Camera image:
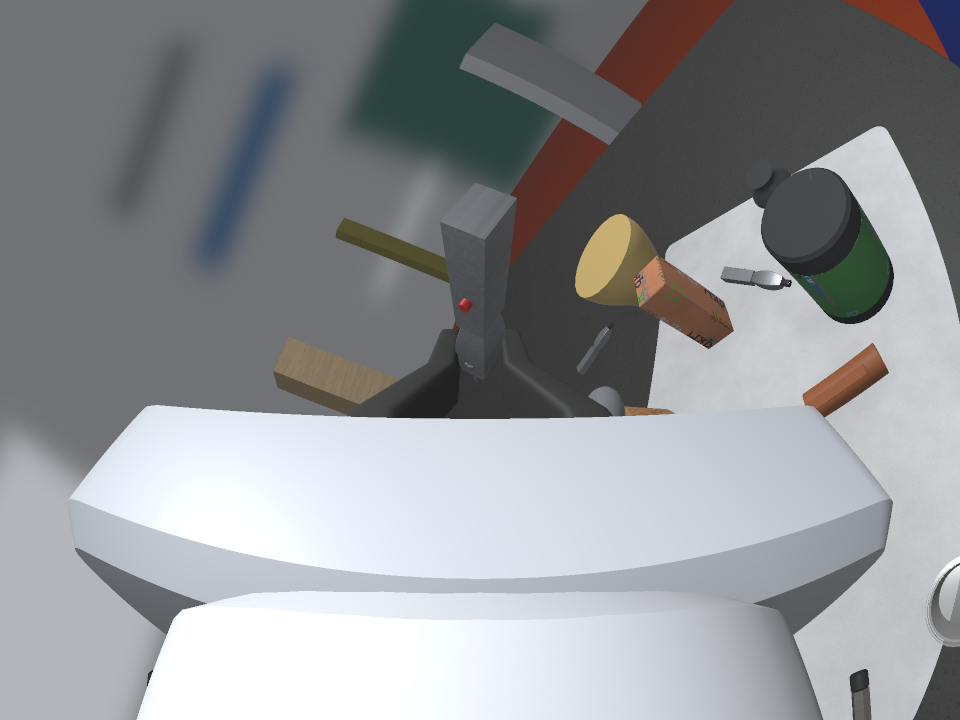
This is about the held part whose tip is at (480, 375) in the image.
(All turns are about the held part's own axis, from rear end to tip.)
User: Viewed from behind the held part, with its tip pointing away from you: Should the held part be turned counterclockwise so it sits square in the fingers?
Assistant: Yes
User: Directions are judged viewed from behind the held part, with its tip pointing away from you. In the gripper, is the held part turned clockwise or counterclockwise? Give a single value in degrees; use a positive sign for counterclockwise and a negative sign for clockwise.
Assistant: -30
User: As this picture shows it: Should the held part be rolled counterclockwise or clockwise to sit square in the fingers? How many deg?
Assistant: 30° counterclockwise
